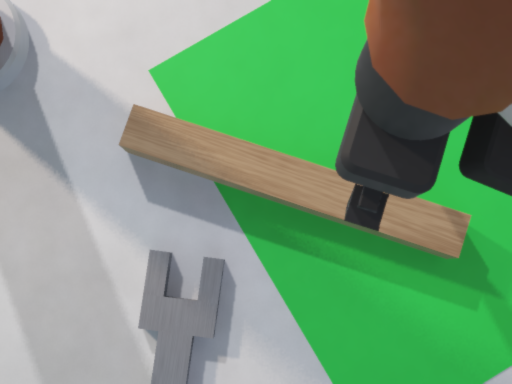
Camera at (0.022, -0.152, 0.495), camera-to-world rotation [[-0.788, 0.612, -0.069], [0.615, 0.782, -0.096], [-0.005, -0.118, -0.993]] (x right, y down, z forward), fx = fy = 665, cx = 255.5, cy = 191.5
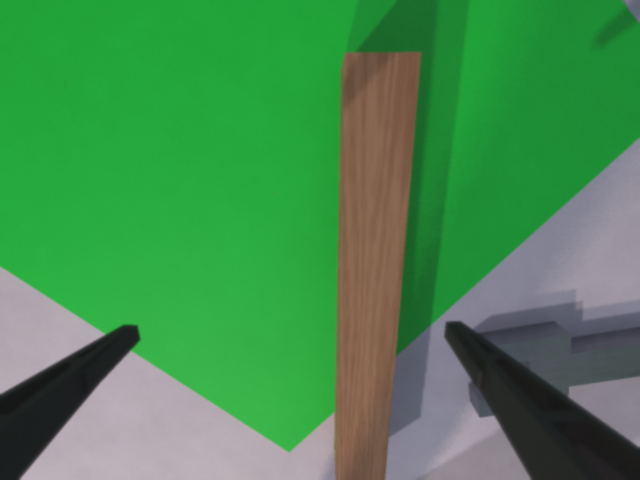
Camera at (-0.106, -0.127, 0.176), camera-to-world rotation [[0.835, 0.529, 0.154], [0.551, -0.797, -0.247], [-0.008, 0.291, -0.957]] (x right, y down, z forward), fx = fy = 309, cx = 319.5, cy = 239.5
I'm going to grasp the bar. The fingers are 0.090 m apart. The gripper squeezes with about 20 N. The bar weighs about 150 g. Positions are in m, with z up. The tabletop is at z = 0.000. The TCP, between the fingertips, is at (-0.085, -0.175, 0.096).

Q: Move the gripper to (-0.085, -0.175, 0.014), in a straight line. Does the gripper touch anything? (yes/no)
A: yes
